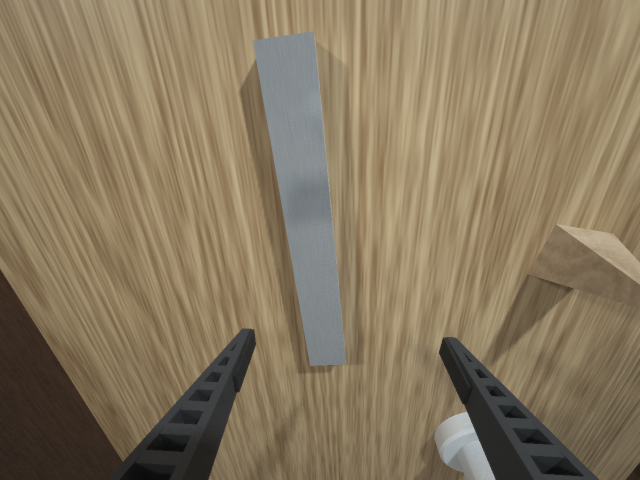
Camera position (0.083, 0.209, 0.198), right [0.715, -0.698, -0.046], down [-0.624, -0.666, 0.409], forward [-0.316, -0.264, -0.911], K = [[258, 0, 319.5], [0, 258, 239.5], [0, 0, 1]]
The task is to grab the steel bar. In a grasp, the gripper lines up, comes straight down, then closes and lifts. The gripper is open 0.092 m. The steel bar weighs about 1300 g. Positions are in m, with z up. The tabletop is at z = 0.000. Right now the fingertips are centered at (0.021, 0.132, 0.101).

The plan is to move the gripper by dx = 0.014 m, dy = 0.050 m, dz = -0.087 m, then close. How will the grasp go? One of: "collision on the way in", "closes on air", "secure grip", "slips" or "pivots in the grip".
pivots in the grip

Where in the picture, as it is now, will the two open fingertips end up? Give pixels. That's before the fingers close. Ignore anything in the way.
(247, 201) and (372, 204)

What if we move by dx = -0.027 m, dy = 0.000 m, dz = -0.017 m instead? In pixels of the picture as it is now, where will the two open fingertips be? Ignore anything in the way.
(235, 337) and (390, 344)

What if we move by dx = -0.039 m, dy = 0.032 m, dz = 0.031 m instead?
(115, 398) and (340, 410)

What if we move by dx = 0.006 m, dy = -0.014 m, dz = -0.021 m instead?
(290, 318) and (449, 325)

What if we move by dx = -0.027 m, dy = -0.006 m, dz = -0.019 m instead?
(244, 341) and (395, 348)

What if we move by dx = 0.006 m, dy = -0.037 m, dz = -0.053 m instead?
(320, 306) and (449, 311)

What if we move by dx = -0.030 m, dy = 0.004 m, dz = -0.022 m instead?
(229, 331) and (379, 337)

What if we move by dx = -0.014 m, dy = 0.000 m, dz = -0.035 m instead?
(256, 307) and (400, 312)

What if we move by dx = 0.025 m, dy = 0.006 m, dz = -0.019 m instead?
(286, 280) and (461, 286)
